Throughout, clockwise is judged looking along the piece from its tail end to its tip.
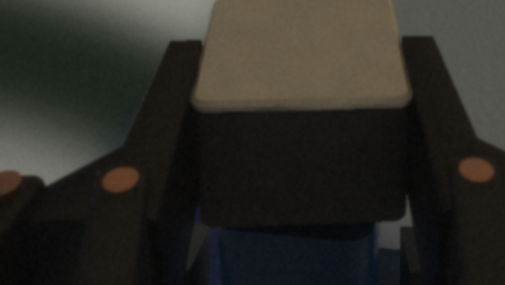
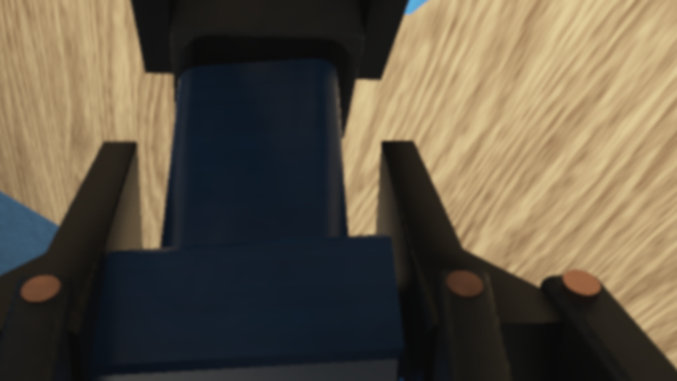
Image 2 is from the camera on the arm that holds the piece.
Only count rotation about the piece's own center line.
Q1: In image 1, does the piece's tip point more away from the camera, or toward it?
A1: toward
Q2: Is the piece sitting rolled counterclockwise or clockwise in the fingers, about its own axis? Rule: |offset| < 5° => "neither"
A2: counterclockwise
